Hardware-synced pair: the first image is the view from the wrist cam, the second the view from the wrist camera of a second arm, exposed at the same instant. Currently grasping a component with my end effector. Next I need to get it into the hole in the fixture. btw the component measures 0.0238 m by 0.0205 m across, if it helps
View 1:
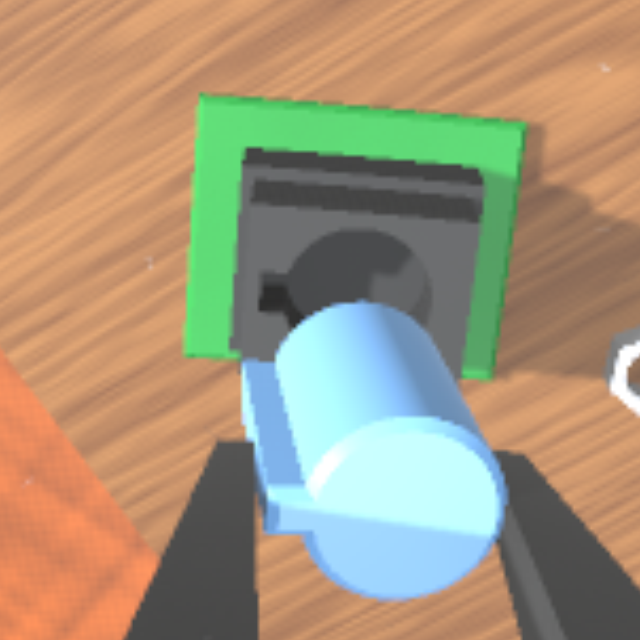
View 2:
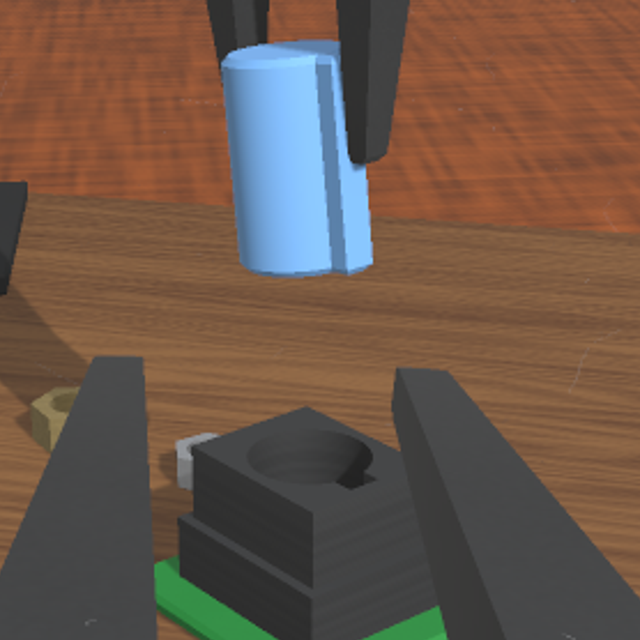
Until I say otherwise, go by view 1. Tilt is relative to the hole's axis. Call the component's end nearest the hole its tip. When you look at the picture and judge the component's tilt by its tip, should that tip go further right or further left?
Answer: The tip should go further right.
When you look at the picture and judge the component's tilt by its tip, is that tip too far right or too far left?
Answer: The tip is too far left.
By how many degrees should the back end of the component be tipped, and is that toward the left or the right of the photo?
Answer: 7°, toward the left.
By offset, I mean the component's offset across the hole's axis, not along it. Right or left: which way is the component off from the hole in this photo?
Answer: It's off to the left.
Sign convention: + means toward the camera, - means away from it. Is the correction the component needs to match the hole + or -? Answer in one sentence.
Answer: The correction is -.
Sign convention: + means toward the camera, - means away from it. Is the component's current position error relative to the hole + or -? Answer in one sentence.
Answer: The error is +.
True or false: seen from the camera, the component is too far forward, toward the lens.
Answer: True
